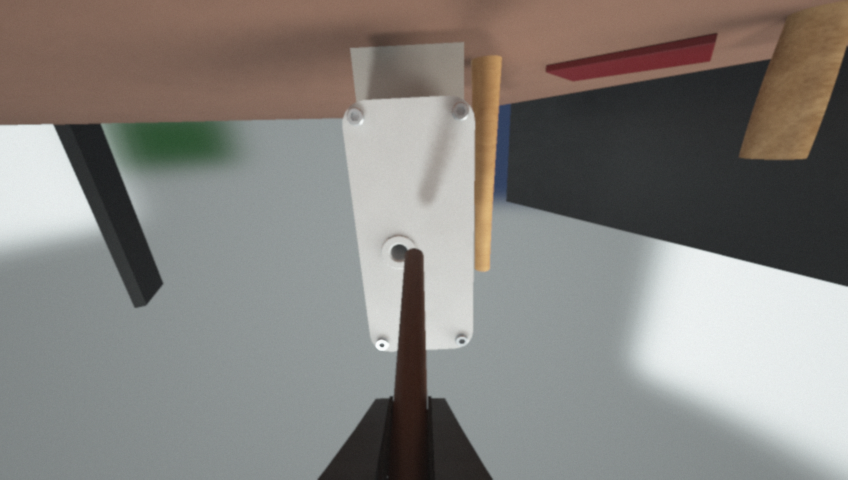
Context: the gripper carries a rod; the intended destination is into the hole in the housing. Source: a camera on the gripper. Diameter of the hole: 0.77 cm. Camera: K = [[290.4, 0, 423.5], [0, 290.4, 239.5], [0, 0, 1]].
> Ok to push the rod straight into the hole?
Not yet. Tilt the rod's back end 10.7° closer to the camera, pivoting on its tip. Shift the rod 6.1 mm left and 5.9 mm farther from the camera. Then guide it straight in.
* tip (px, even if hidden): [414, 255]
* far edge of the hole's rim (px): [398, 260]
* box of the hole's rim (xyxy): [390, 244, 408, 260]
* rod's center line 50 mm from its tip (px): [411, 375]
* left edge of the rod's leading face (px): [406, 254]
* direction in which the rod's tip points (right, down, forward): [-0.01, -0.51, 0.86]
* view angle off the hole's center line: 22.6°
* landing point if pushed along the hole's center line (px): [414, 241]
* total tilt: 10.8°
